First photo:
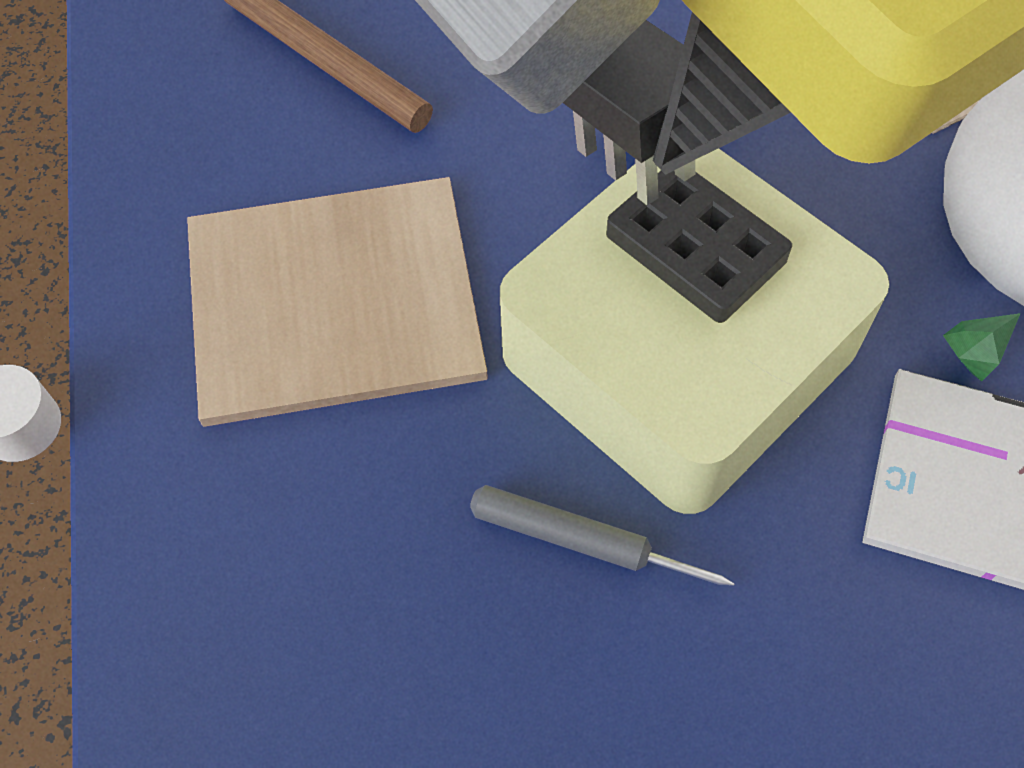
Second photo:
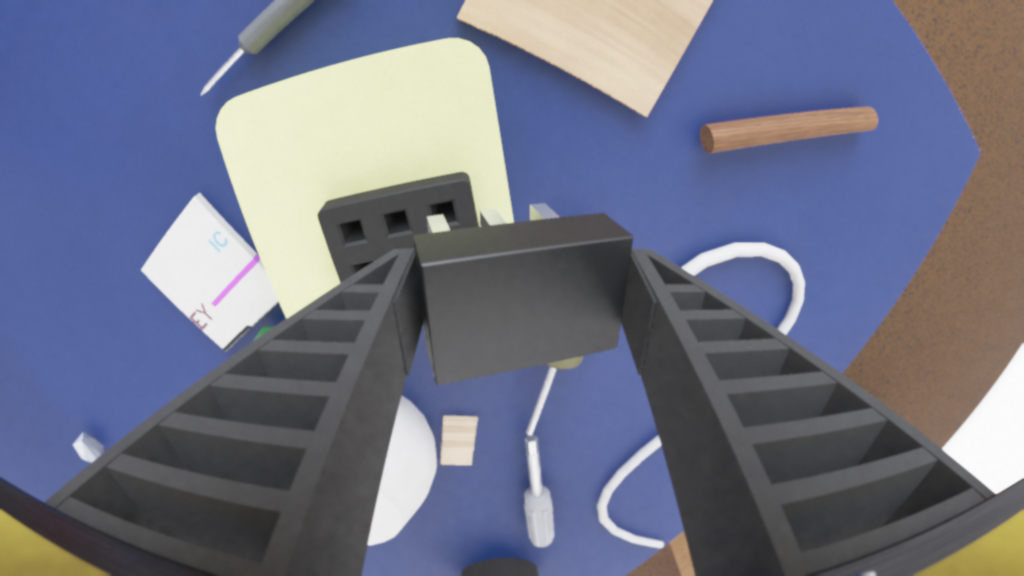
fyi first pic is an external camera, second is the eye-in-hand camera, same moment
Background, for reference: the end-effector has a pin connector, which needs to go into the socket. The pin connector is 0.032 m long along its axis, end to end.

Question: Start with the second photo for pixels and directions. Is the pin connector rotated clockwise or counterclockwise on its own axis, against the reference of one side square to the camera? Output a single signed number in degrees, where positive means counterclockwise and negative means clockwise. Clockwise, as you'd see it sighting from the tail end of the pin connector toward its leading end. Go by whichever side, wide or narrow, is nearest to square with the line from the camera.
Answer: -27
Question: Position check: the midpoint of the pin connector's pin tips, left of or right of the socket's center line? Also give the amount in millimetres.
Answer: 20.9 mm right
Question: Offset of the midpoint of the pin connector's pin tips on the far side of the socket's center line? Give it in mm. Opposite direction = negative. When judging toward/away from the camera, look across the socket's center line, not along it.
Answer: -6.7
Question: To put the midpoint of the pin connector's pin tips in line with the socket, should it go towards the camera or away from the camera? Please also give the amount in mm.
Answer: 6.7 mm away
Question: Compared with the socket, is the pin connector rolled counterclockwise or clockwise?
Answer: Clockwise
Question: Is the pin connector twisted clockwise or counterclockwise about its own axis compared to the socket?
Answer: Clockwise
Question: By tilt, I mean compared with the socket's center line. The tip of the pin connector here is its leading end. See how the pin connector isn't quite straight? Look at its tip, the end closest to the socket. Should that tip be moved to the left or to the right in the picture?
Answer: Right
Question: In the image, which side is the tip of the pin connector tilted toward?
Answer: Left
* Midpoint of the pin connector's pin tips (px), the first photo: (635, 161)
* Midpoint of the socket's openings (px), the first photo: (699, 230)
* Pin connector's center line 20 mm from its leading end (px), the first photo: (631, 99)
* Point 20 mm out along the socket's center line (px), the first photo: (710, 181)
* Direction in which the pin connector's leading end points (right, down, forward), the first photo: [0.13, 0.60, 0.79]
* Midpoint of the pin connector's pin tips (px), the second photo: (488, 240)
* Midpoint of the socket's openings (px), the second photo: (402, 244)
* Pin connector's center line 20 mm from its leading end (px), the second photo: (513, 281)
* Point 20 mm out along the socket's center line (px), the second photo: (393, 283)
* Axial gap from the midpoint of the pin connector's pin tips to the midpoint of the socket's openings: 9.2 mm
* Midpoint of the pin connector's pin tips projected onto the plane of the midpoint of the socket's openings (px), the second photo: (485, 225)
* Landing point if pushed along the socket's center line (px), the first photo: (632, 184)
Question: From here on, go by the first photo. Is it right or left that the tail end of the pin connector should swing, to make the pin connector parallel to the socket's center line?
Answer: Right
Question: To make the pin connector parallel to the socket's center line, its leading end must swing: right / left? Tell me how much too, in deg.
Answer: 8° left
